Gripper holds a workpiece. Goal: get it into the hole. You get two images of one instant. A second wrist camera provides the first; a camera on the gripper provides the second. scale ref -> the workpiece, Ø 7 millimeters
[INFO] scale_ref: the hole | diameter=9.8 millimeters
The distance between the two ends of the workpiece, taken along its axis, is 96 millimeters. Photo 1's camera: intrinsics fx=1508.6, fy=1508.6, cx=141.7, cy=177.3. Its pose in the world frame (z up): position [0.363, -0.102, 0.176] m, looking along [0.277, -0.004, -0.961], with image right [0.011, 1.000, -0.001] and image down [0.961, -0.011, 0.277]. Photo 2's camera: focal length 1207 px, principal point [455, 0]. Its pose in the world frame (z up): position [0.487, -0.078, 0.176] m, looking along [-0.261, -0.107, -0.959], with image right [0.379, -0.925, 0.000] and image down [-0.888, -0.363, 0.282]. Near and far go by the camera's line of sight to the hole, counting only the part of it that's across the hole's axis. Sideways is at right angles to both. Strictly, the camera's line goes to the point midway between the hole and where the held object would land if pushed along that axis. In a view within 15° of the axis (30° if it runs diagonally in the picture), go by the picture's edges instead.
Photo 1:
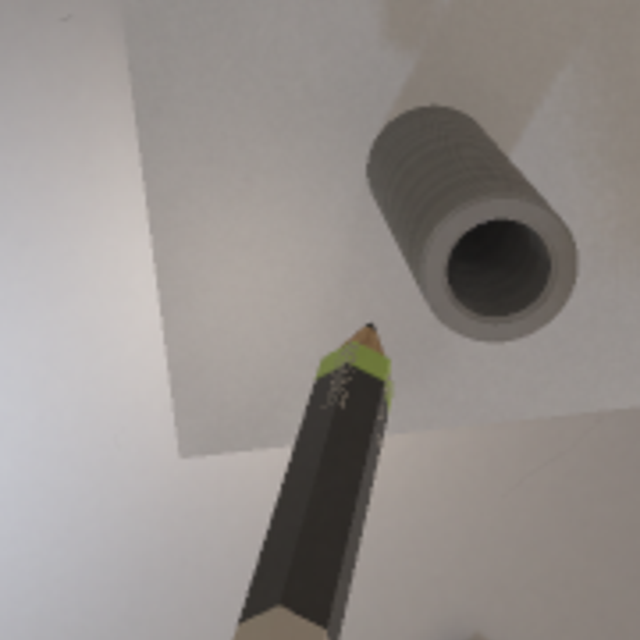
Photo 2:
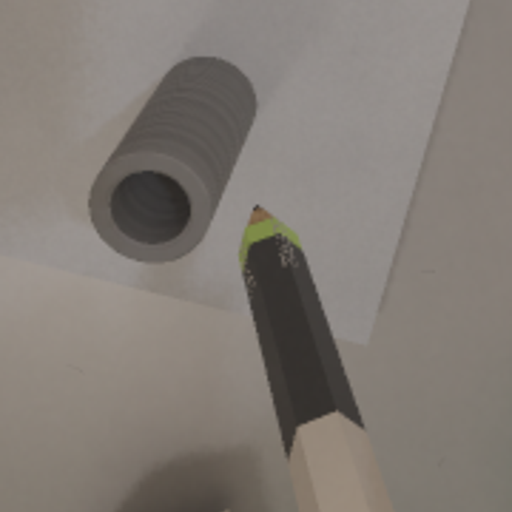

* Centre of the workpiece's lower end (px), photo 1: [370, 325]
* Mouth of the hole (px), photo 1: [499, 270]
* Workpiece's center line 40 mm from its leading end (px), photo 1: [302, 581]
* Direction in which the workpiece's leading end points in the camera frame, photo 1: [0.26, -0.37, 0.89]
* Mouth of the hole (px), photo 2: [149, 209]
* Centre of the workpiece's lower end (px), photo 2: [256, 207]
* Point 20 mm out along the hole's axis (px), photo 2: [103, 294]
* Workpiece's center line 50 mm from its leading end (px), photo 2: [332, 466]
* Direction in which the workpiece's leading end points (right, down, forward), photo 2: [-0.28, -0.27, 0.92]
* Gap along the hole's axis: 0.2 mm
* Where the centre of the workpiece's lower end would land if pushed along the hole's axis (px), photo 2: [257, 207]
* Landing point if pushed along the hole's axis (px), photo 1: [370, 324]

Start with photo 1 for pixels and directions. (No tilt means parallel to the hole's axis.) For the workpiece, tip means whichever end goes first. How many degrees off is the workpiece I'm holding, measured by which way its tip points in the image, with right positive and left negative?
16.0°

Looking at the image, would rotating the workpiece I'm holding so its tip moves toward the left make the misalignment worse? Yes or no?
No

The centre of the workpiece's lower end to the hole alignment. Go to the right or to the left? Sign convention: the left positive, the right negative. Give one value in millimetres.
-13.1
